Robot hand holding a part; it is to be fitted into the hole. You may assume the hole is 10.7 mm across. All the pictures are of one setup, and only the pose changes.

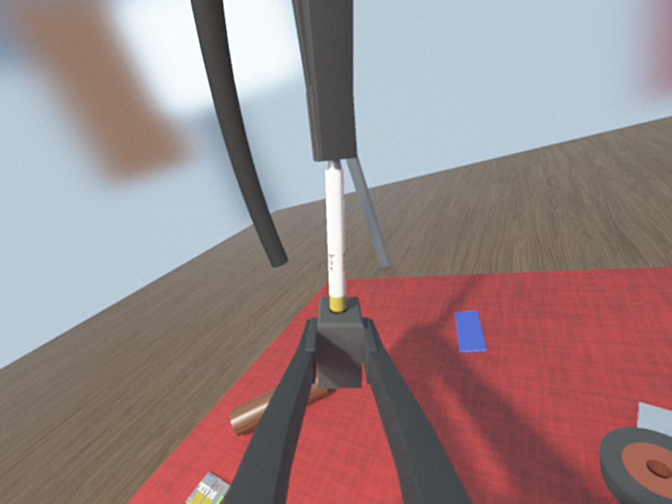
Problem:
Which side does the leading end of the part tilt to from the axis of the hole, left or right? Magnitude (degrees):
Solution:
Right, 1°
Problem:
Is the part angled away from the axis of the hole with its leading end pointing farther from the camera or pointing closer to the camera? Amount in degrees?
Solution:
Closer, 1°
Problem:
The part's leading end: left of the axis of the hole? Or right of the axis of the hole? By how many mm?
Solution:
Left, 0.1 mm
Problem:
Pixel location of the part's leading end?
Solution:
(338, 308)

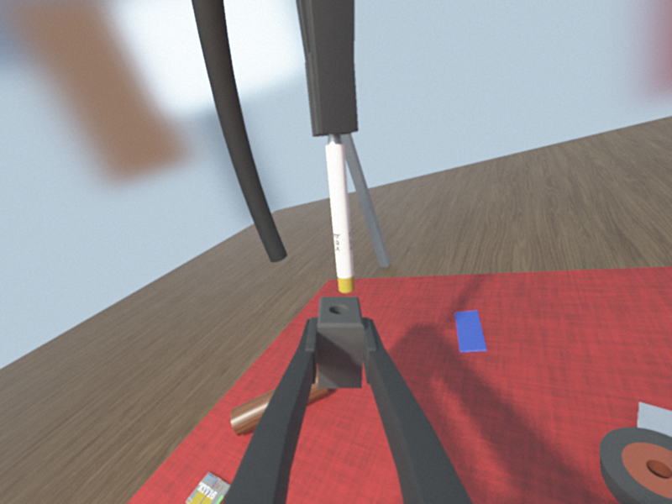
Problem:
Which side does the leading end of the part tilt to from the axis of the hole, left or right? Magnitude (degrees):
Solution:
Right, 5°
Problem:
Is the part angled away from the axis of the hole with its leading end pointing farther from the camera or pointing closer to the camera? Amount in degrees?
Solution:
0°
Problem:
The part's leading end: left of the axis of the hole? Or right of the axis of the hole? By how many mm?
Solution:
Right, 5.1 mm
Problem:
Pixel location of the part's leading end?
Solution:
(347, 290)

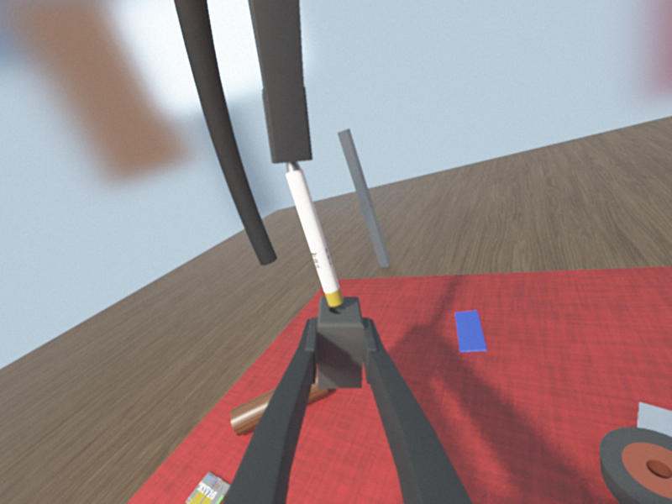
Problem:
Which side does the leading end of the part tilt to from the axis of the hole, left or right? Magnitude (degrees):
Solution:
Right, 16°
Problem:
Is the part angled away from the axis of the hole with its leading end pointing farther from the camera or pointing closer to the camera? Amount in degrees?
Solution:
Closer, 1°
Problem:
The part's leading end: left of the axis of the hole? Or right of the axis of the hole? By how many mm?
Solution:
Left, 1.0 mm
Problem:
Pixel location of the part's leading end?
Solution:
(336, 303)
